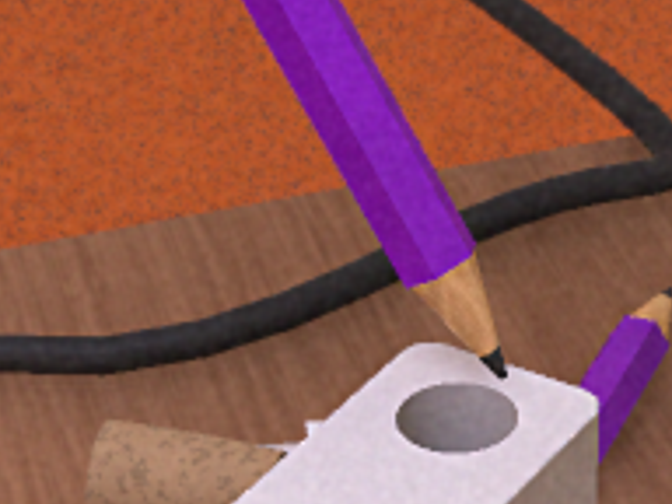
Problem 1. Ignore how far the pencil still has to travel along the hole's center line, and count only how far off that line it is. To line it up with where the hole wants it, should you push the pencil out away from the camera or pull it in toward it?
Pull in
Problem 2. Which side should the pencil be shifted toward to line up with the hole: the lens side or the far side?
the lens side
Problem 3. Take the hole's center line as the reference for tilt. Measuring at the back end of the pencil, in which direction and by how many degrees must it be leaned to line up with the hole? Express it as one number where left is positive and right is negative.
-27.6°
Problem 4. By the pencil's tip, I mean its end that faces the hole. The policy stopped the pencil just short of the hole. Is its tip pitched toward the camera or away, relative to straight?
Its tip is pitched toward the camera.
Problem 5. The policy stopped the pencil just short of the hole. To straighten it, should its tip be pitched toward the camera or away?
Its tip should be pitched away from the camera.
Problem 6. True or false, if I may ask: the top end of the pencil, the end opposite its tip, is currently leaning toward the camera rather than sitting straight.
False
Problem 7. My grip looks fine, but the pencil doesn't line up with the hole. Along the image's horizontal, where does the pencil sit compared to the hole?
To the right of it.
